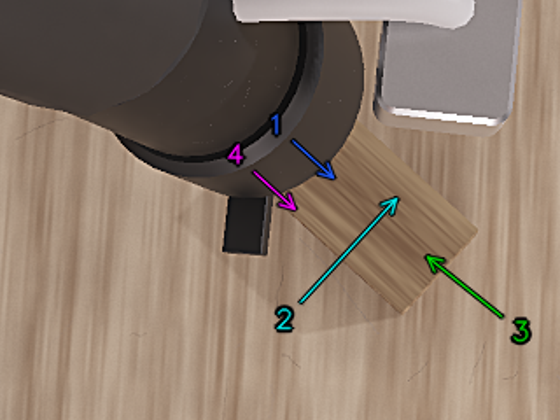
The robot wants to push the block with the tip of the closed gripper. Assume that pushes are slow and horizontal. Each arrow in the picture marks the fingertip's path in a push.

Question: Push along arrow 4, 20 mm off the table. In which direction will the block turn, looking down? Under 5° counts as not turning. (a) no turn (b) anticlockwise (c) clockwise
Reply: b
